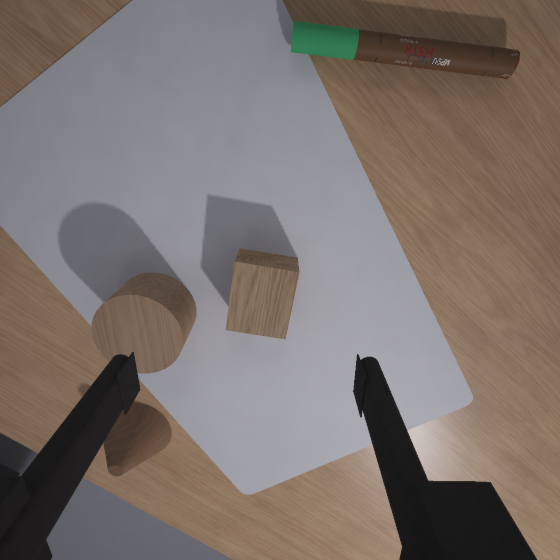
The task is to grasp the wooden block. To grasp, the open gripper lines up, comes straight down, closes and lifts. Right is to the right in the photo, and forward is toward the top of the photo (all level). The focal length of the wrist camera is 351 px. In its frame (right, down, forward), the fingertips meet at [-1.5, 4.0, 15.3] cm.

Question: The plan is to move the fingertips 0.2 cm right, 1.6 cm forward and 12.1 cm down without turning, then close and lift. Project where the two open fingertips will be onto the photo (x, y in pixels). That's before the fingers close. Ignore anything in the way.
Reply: [199, 252] and [328, 253]

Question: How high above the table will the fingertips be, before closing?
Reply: 2.0 cm

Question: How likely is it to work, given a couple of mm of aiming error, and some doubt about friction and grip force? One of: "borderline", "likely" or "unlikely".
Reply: borderline

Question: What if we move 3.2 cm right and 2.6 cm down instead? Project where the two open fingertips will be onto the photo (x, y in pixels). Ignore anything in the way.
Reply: [221, 339] and [409, 341]

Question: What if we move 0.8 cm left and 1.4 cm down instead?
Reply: [132, 352] and [333, 354]

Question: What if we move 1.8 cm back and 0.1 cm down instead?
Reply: [143, 403] and [351, 405]

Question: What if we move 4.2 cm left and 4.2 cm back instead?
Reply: [63, 442] and [260, 444]

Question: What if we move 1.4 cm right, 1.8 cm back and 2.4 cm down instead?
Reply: [186, 370] and [370, 372]

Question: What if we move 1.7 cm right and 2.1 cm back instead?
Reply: [181, 409] and [388, 411]

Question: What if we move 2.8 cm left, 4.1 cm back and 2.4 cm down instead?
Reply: [114, 406] and [288, 408]

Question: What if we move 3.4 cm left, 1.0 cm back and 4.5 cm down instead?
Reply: [111, 336] and [278, 337]
